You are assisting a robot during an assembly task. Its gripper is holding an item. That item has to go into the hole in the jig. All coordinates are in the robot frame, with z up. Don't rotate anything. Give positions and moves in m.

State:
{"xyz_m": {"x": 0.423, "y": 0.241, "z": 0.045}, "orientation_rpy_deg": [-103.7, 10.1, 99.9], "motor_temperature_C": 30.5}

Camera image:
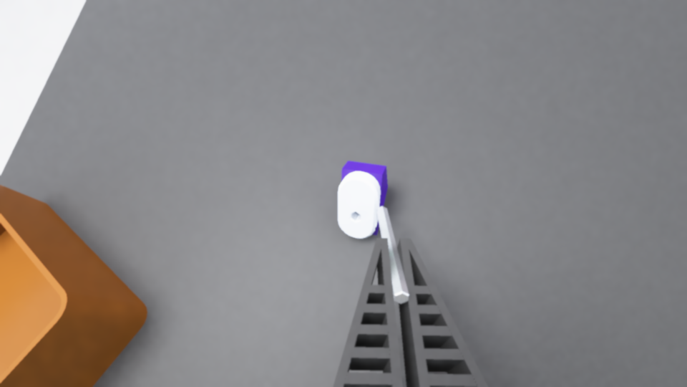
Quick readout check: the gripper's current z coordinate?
0.045
